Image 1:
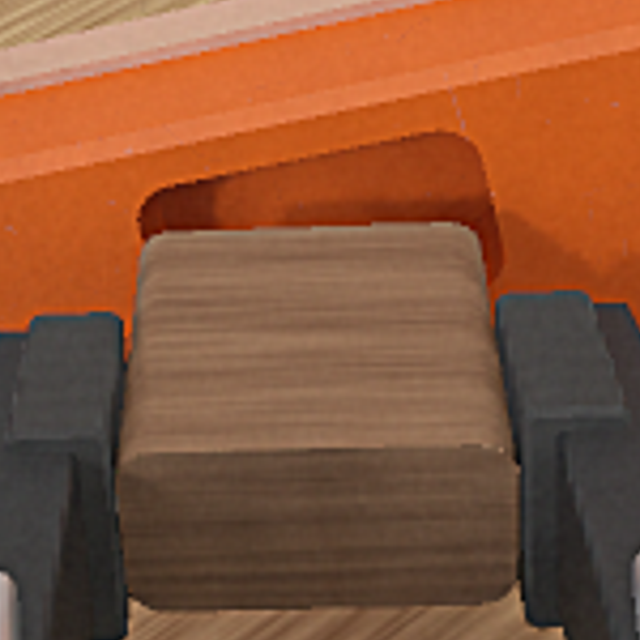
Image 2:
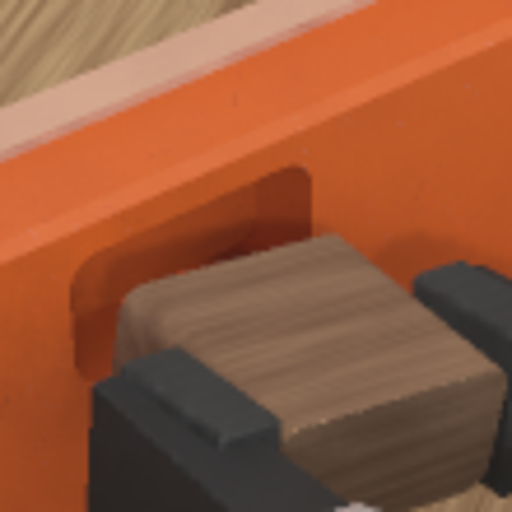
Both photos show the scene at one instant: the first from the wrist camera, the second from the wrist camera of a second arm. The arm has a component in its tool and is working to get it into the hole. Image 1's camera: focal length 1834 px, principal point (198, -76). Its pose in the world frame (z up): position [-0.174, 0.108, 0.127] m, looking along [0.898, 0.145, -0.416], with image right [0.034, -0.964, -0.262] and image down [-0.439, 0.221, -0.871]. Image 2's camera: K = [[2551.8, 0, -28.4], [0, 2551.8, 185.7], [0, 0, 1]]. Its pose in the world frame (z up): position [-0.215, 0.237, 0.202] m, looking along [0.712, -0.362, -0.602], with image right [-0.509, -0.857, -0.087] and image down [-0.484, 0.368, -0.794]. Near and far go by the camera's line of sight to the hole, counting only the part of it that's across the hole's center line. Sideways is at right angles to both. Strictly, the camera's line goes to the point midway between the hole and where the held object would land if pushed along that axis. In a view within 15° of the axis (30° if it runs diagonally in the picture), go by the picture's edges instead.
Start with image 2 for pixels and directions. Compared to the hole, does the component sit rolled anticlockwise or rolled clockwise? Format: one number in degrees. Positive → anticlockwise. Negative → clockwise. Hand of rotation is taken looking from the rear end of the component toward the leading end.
-11
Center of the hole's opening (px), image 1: (321, 240)
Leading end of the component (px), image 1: (311, 301)
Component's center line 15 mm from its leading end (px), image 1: (315, 427)
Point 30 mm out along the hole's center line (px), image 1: (332, 493)
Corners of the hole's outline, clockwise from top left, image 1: (126, 194), (473, 122), (513, 285), (180, 350)
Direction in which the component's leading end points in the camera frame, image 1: [0.04, -0.44, 0.90]
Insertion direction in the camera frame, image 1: [0.03, -0.44, 0.90]
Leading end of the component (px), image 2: (227, 320)
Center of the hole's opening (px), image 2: (194, 274)
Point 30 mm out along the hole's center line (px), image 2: (377, 437)
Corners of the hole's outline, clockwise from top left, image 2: (67, 265), (311, 155), (312, 283), (77, 393)
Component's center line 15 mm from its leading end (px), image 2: (317, 401)
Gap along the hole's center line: 7.4 mm
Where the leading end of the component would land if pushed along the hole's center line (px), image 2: (185, 282)
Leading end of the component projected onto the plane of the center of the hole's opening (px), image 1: (309, 247)
